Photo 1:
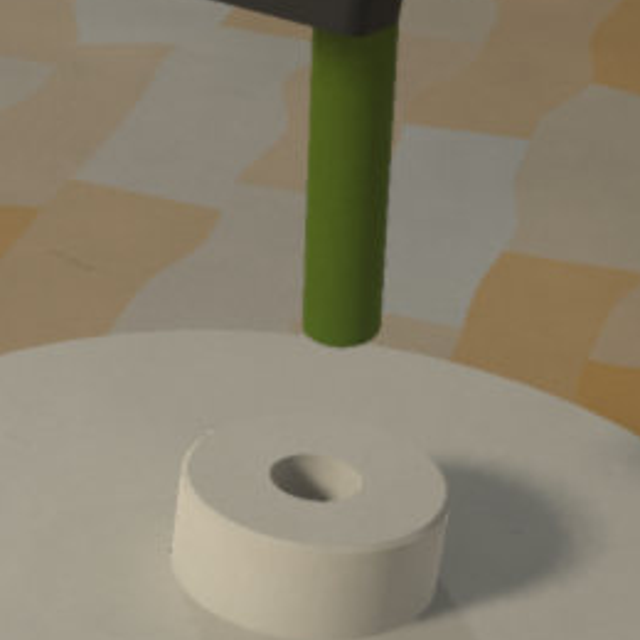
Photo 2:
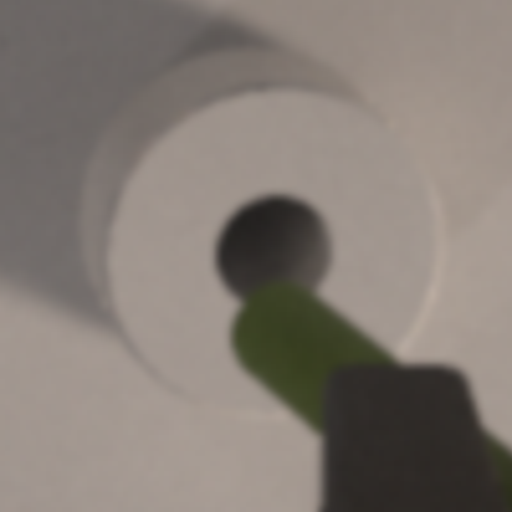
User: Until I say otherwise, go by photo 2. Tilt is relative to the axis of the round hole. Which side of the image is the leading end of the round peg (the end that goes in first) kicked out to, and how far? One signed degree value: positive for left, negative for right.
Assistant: 11°

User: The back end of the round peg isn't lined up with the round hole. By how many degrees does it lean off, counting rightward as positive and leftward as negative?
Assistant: +11°

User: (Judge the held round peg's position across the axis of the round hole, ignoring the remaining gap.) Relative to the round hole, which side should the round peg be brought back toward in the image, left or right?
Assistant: Right

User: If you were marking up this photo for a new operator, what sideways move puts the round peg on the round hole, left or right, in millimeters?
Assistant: Right, 2.1 mm

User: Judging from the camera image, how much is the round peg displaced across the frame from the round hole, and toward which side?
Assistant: 2.1 mm toward the left

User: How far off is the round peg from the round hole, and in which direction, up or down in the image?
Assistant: 0.6 mm down

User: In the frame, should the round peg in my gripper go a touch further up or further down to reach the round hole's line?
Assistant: up
